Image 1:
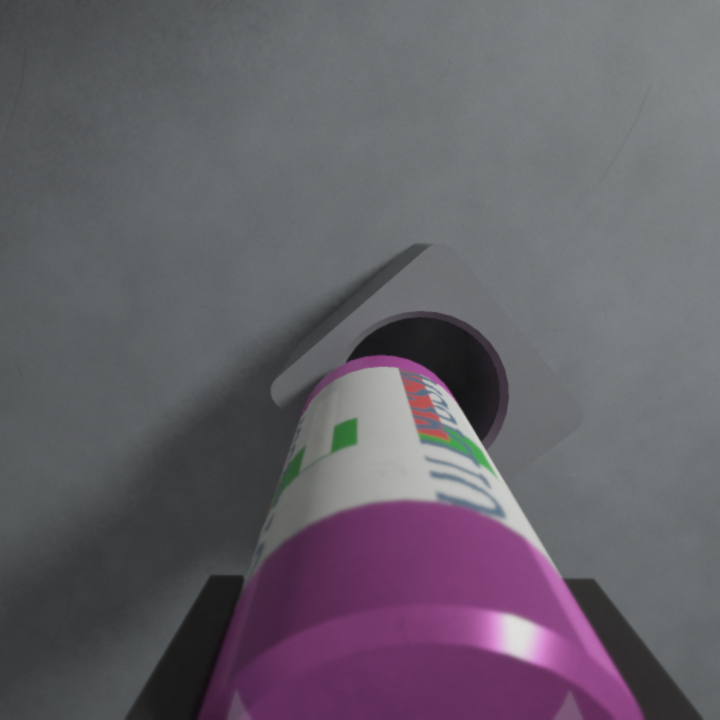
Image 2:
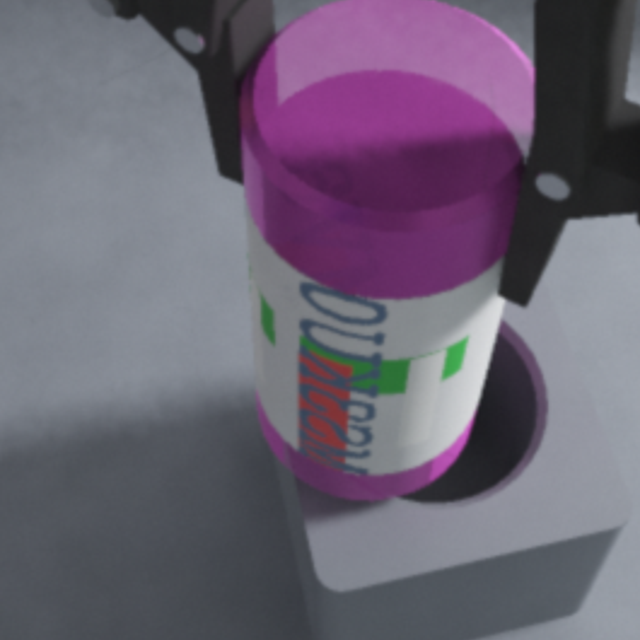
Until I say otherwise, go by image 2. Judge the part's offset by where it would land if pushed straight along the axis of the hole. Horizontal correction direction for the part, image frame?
right
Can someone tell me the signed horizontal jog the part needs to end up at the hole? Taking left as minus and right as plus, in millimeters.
+13.5 mm
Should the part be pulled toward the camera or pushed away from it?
pushed
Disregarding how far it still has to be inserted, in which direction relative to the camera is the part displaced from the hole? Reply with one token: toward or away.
toward
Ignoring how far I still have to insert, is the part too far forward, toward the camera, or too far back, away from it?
It's too far forward.
